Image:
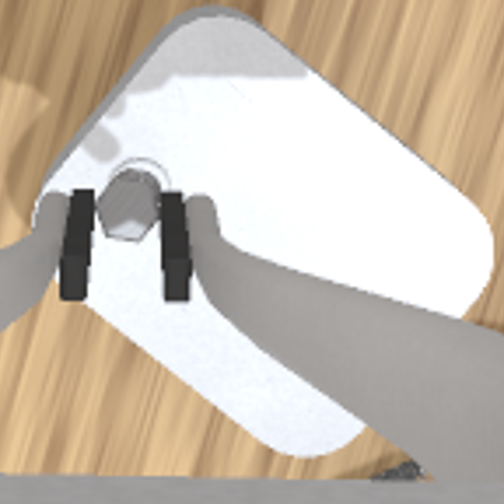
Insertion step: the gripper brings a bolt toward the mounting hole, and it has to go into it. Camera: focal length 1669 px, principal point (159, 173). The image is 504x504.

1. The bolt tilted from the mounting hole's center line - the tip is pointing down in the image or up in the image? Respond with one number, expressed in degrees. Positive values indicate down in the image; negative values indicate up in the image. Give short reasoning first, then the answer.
Tip at (130, 184)
20 mm back along its center line: (128, 202)
If it were straight, that would be at (129, 217)
The difference has a component of 14.3 px up in the image
At about 9.04 px/mm, that's 14.3 / 9.04 = 1.6 mm
Its rear end leans asin(1.6 / 20) = 5° that way, so its tip points down in the image
So: 5
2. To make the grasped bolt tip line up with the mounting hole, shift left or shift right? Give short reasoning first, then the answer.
Tip at (130, 184), mounting hole at (140, 191)
Gap along the axis ≈ 12.0 mm
Pushed straight in, it lands at (131, 167)
Its miss has a component of 8.6 px left
Scale that way ≈ 7.84 px/mm
Offset = 8.6 / 7.84 = 1.1 mm
So: right
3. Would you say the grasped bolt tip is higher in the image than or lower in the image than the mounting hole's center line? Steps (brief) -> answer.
Tip at (130, 184), mounting hole at (140, 191)
Gap along the axis ≈ 12.0 mm
Pushed straight in, it lands at (131, 167)
Its miss has a component of 24.5 px up in the image
Scale that way ≈ 7.71 px/mm
Offset = 24.5 / 7.71 = 3.2 mm
So: higher
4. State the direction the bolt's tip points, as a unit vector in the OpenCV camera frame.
[0.00, -0.10, 1.00]
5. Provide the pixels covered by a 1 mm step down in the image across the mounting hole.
7.7
